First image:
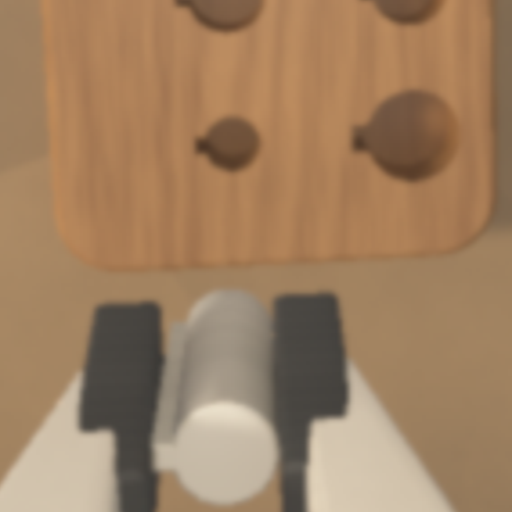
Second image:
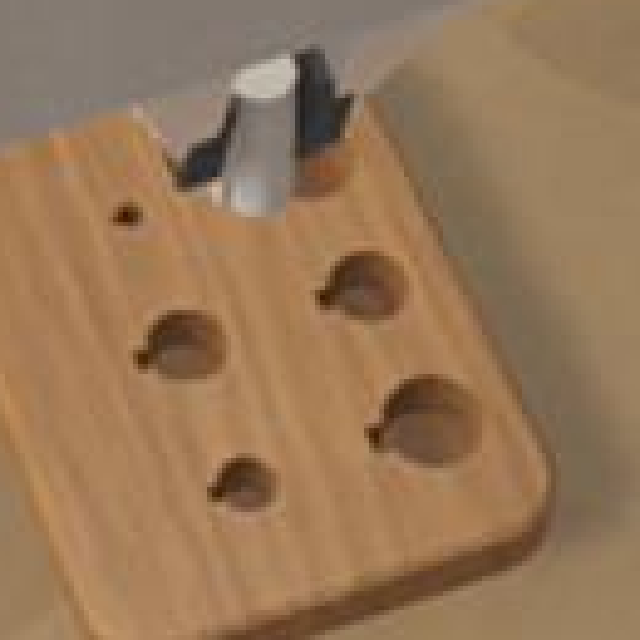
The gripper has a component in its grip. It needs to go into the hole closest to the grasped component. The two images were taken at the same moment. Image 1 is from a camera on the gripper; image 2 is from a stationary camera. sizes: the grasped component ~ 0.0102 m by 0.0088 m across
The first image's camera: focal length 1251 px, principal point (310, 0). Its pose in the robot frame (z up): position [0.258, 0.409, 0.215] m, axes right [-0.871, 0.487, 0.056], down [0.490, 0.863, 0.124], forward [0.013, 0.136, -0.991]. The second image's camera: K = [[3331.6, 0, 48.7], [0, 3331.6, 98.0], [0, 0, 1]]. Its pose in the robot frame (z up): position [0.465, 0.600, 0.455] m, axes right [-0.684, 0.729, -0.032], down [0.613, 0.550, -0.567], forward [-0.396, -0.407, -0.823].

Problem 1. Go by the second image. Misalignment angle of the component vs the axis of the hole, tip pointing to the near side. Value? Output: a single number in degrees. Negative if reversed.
0
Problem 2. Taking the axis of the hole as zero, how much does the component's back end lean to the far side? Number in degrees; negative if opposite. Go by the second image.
0
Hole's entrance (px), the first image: (232, 144)
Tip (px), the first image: (229, 329)
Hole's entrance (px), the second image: (247, 482)
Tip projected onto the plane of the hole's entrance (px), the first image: (233, 143)
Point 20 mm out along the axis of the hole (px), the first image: (232, 176)
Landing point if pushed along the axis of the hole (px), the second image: (247, 481)
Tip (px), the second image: (258, 189)
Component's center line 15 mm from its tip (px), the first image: (227, 393)
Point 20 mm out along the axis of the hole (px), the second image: (249, 417)
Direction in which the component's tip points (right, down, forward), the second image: [0.04, 0.57, 0.82]
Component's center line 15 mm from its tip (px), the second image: (260, 124)
